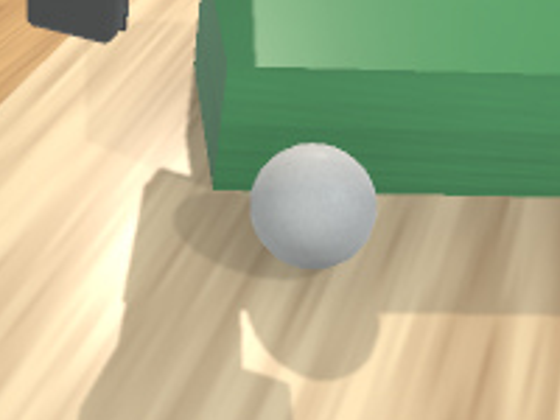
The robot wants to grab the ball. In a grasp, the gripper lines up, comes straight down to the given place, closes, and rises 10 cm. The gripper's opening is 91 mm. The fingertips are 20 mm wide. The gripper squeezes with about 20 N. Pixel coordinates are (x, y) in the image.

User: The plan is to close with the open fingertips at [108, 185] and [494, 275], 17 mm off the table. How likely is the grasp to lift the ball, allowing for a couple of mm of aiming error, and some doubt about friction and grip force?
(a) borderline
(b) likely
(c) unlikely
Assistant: a
